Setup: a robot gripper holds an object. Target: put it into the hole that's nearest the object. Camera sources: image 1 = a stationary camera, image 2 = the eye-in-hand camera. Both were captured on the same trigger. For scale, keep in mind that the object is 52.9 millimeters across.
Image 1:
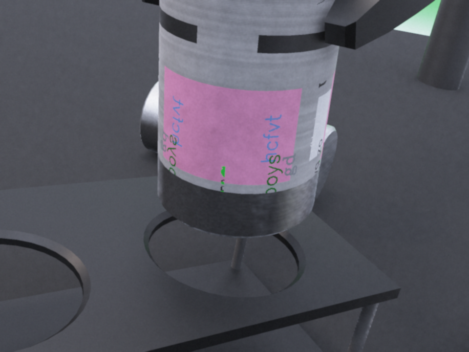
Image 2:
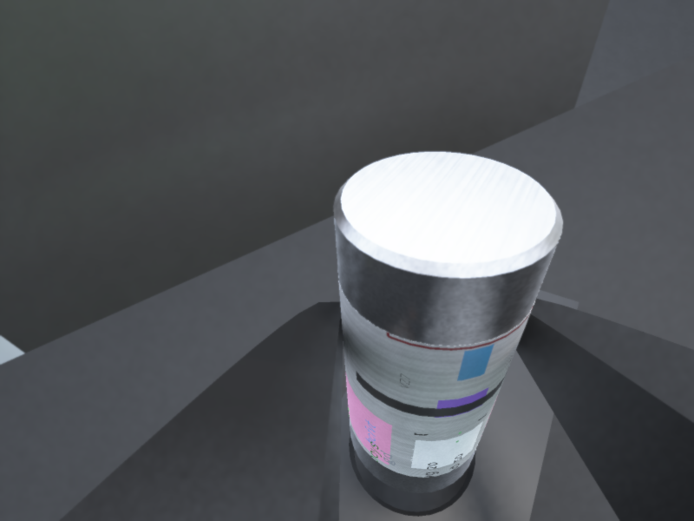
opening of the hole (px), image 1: (225, 245)
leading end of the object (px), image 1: (235, 196)
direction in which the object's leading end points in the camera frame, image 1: [-0.07, 0.87, 0.49]
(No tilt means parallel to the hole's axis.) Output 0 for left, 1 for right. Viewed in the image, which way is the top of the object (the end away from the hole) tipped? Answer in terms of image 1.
0
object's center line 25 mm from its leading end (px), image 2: (415, 395)
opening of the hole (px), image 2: (410, 442)
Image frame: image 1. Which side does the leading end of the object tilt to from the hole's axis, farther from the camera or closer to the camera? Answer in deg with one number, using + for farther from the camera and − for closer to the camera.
4
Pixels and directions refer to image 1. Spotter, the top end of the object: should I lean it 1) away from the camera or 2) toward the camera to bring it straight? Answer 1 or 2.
1
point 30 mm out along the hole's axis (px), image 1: (241, 170)
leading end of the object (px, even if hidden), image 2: (411, 426)
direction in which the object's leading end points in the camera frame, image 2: [0.04, 0.76, 0.65]
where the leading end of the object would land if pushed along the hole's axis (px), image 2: (410, 442)
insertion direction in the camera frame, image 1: [-0.18, 0.88, 0.43]
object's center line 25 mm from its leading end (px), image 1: (241, 129)
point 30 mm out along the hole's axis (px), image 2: (411, 417)
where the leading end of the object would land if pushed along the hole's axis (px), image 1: (225, 245)
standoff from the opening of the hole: 19.9 mm
